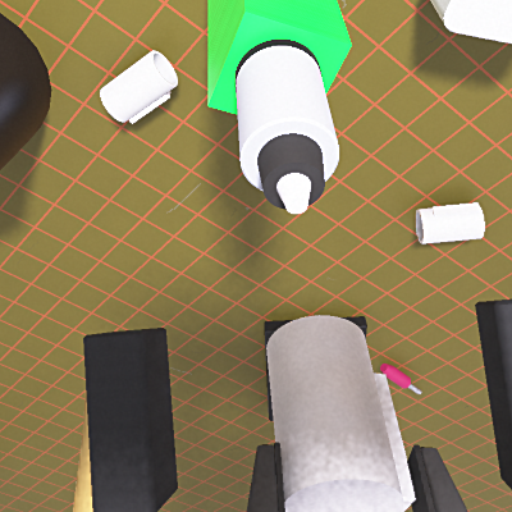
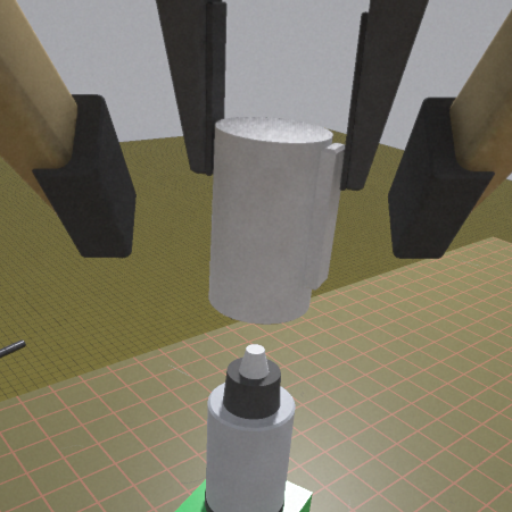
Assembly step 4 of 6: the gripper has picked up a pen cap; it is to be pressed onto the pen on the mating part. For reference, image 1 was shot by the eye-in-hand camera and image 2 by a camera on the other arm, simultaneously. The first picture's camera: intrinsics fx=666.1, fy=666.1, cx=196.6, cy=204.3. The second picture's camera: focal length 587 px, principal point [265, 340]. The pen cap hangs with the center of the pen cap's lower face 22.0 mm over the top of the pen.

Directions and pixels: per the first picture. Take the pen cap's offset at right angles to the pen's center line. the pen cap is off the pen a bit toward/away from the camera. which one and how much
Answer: away, 18 mm
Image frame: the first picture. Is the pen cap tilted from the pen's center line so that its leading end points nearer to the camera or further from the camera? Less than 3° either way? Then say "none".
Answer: none
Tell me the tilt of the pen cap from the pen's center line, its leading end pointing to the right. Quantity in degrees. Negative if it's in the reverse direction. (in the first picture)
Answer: -1
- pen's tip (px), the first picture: [296, 206]
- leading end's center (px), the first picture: [315, 345]
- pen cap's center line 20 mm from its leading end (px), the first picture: [331, 439]
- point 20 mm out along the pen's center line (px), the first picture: [307, 278]
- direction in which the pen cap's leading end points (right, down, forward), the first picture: [0.00, -0.66, 0.75]
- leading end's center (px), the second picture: [259, 300]
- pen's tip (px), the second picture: [255, 349]
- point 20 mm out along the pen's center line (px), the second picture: [260, 272]
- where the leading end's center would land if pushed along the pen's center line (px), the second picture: [252, 392]
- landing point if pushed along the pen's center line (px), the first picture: [303, 264]
